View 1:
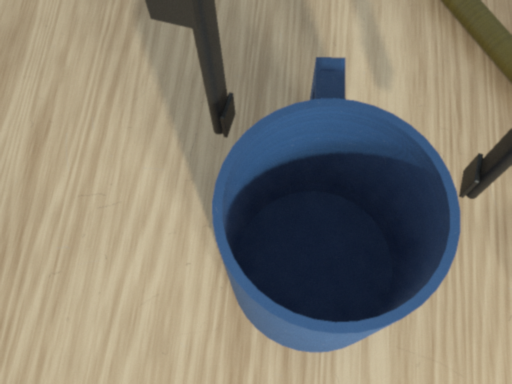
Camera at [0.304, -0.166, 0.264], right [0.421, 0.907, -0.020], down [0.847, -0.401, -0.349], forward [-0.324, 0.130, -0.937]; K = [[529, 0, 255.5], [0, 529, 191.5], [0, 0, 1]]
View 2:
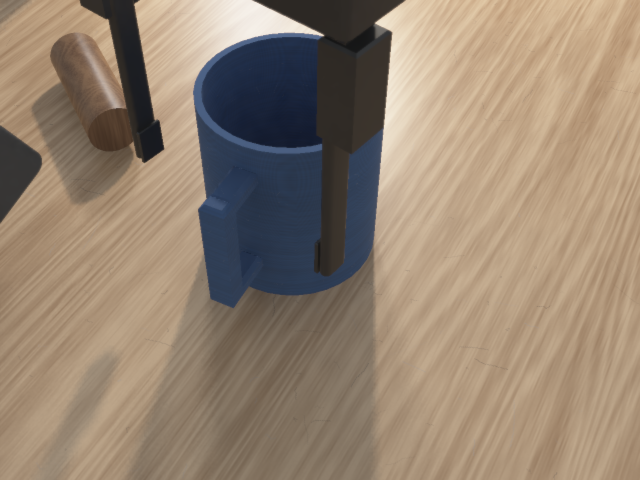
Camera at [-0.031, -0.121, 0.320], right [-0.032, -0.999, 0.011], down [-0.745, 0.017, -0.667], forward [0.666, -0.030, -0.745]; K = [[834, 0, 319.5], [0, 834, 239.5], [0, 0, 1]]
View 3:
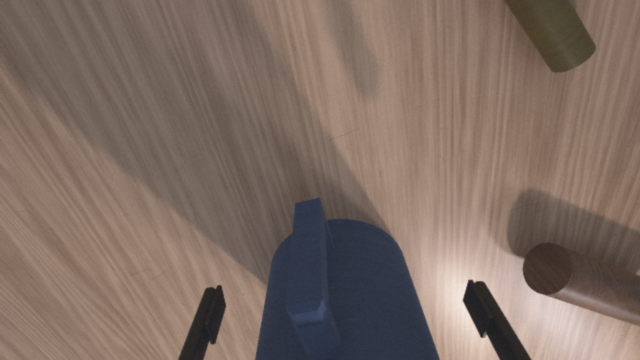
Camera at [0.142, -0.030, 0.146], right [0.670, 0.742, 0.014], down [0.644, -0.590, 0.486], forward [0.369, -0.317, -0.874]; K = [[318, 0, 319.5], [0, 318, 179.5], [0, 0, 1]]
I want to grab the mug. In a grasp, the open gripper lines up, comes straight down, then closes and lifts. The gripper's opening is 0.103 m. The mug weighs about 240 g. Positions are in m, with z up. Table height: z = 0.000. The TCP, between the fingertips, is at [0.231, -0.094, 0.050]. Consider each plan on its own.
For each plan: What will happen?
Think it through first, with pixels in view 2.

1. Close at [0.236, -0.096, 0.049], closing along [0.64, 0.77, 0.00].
Open fingertips: [160, 153] and [330, 254]
Their height above the table: 0.049 m
Way in: clear.
The fingers overlap it by 0.044 m from their tips.
Width at the pads: 0.048 m
Once gripped, the pads press on it head-on.
Weight: about 240 g
Center of mass: [286, 184], 0.029 m horizontally from the middle of where it's gripped
The pads can hold that.
Answer: It's held firmly, and lifts cleanly.

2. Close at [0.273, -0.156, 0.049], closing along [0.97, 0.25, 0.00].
Open fingertips: [335, 82] and [403, 219]
Their height above the table: 0.049 m
Way in: clear.
The fingers overlap it by 0.044 m from their tips.
They meet a corner or a slope.
That's too steep for friction to hold.
Answer: It slips out as the fingers close.

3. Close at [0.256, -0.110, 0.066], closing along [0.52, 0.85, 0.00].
Open fingertips: [177, 107] and [370, 183]
Their height above the table: 0.066 m
Way in: clear.
The fingers overlap it by 0.027 m from their tips.
Width at the pads: 0.083 m
Once gripped, the pads press on it head-on.
Weight: about 240 g
Center of mass: [286, 184], 0.004 m horizontally from the middle of where it's gripped
The pads can hold that.
Answer: It's held firmly, and lifts cleanly.

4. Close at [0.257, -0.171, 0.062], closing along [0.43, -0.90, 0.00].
Open fingertips: [303, 181] and [494, 114]
Their height above the table: 0.062 m
Way in: clear.
The fingers overlap it by 0.031 m from their tips.
Width at the pads: 0.010 m
Once gripped, the pads press on it head-on.
Weight: about 240 g
Center of mass: [286, 184], 0.041 m horizontally from the middle of where it's gripped
The pads can hold that.
Answer: It's held firmly, and lifts cleanly.

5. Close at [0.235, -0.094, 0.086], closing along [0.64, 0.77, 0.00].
Open fingertips: [142, 93] and [326, 195]
Their height above the table: 0.086 m
Way in: clear.
The fingers overlap it by 0.007 m from their tips.
They meet a corner or a slope.
That's too steep for friction to hold.
Answer: It slips out as the fingers close.

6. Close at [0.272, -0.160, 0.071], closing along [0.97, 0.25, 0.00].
Open fingertips: [343, 48] and [416, 185]
Their height above the table: 0.071 m
Way in: clear.
The fingers overlap it by 0.022 m from their tips.
They meet a corner or a slope.
That's too steep for friction to hold.
Answer: It slips out as the fingers close.

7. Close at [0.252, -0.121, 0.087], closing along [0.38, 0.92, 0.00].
Open fingertips: [187, 83] and [408, 139]
Their height above the table: 0.087 m
Way in: clear.
The fingers overlap it by 0.005 m from their tips.
Width at the pads: 0.083 m
Once gripped, the pads press on it head-on.
Weight: about 240 g
Center of mass: [286, 184], 0.001 m horizontally from the middle of where it's gripped
The pads can hold that.
Answer: It's held firmly, and lifts cleanly.

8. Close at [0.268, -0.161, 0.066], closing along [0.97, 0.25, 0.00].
Open fingertips: [345, 59] and [418, 198]
Their height above the table: 0.066 m
Way in: clear.
The fingers overlap it by 0.026 m from their tips.
They only catch its edge, so the first finger pushes it aside.
Answer: A finger catches its edge, and pushes it aside.
